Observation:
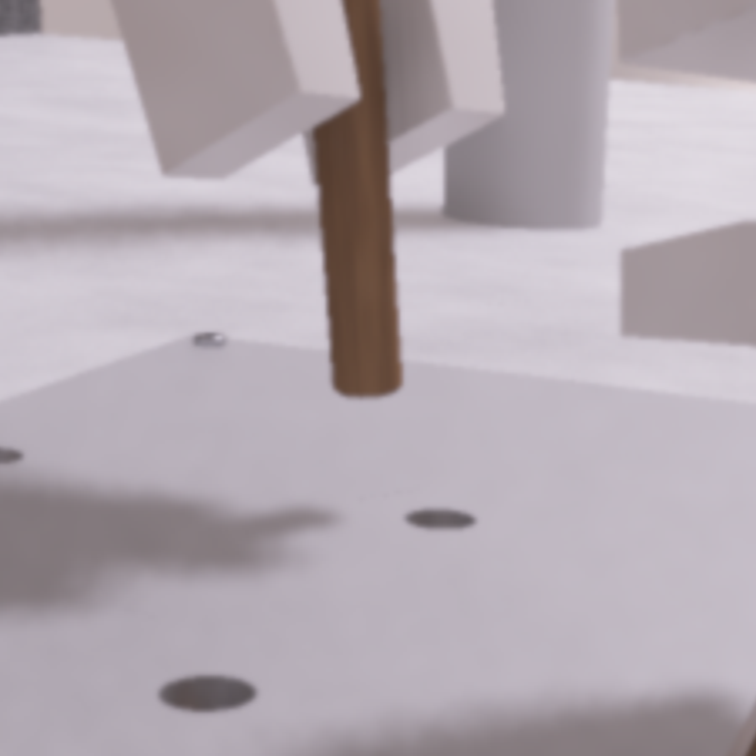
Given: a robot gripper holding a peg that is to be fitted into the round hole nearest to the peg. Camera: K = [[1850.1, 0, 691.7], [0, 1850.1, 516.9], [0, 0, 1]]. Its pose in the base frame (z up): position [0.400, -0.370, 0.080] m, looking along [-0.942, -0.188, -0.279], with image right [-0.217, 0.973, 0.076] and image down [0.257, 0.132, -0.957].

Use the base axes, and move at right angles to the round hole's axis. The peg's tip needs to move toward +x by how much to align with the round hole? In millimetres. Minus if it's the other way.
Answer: 1

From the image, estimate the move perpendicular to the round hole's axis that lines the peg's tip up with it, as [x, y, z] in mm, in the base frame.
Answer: [1.2, 8.8, 0.0]

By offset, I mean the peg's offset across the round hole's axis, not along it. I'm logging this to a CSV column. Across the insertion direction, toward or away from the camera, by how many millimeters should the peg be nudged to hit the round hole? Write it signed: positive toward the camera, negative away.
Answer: 4

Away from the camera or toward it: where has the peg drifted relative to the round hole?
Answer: Away from it

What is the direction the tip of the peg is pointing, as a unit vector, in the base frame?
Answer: [-0.09, 0.06, -0.99]

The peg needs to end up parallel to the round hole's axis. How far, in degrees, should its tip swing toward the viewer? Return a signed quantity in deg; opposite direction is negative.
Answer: 4

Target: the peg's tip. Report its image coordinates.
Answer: [368, 390]

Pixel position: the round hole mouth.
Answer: [440, 519]

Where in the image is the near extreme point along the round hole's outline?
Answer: [440, 529]

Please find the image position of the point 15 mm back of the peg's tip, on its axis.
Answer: [358, 246]

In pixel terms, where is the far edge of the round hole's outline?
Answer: [440, 508]

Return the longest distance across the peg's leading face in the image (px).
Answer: 60

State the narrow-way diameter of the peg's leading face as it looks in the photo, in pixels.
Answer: 17

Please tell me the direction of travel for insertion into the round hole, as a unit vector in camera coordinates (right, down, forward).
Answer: [-0.08, 0.96, 0.28]

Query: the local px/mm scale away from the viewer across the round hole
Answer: 2.8

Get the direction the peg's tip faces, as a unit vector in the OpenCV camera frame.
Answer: [0.00, 0.94, 0.35]

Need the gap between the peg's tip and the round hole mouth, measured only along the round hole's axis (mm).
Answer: 12

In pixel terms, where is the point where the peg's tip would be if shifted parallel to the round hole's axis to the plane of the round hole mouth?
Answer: [365, 505]
